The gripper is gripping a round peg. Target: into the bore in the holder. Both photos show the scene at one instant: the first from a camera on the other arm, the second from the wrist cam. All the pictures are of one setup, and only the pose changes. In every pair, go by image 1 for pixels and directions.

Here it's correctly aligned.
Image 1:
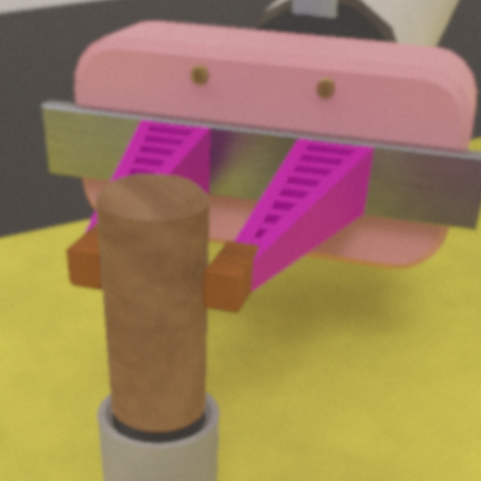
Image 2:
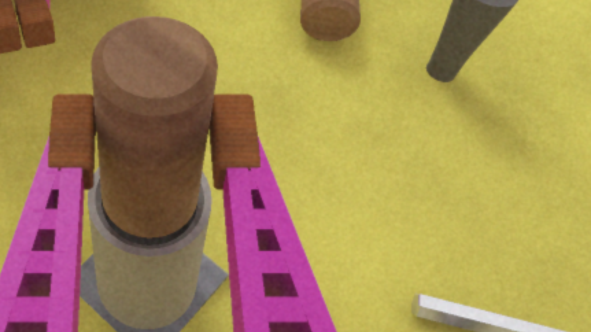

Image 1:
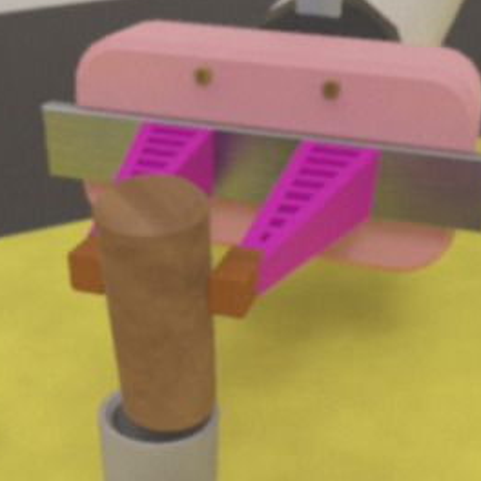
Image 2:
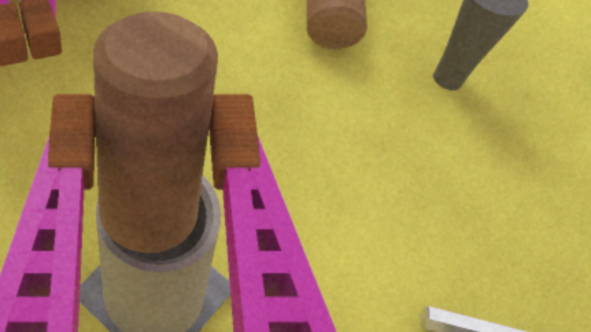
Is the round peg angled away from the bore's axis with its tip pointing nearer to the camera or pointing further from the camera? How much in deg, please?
7° further
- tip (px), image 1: (170, 405)

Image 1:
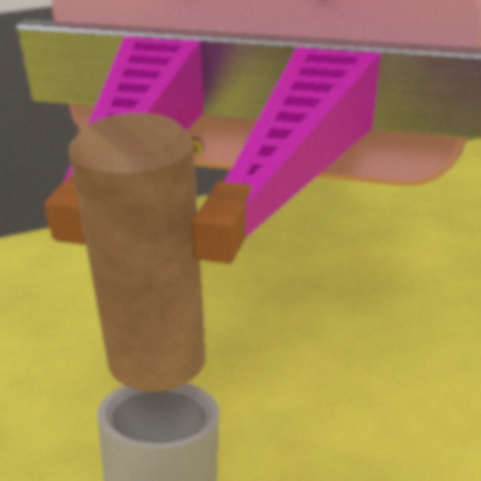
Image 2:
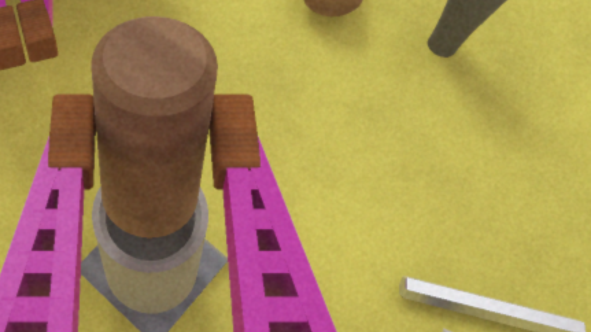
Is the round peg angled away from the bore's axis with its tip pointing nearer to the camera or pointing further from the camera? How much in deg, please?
7° further
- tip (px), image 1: (157, 366)

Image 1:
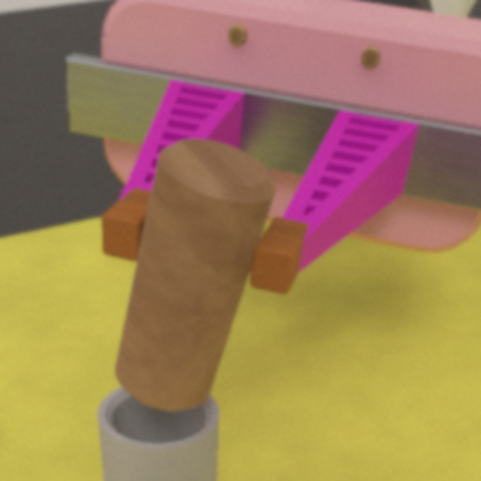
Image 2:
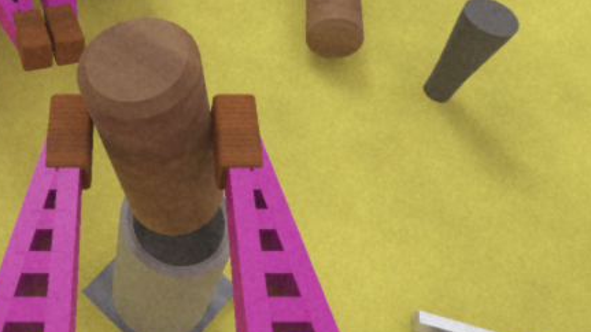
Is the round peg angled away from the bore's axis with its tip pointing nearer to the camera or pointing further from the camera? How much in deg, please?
6° further
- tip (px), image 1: (161, 384)

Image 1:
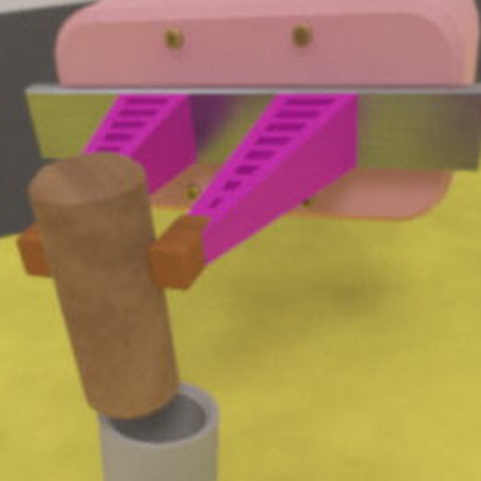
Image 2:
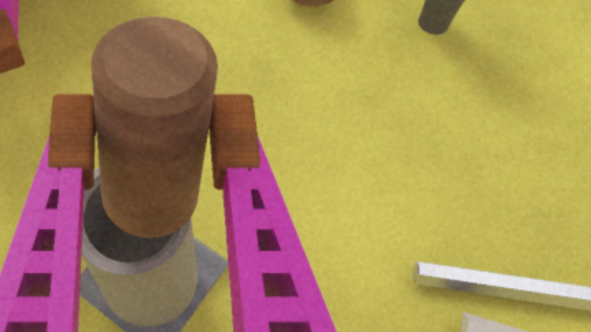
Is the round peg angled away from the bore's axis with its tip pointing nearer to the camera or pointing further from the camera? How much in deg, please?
2° further
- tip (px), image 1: (134, 395)

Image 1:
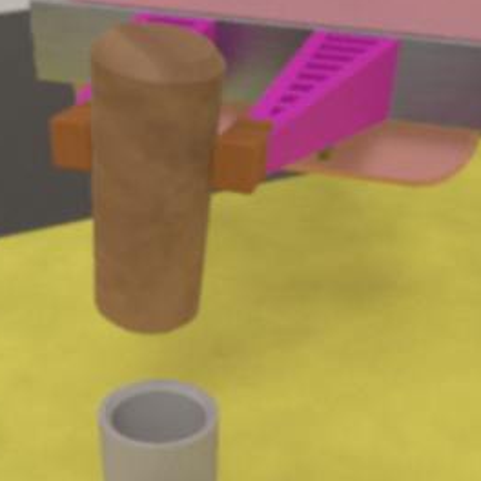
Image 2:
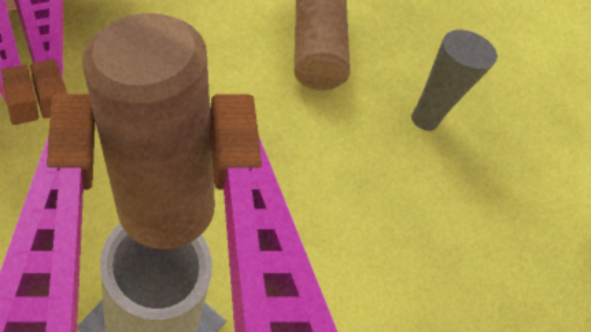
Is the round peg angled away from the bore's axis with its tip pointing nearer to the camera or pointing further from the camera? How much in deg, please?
9° further
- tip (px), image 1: (146, 308)
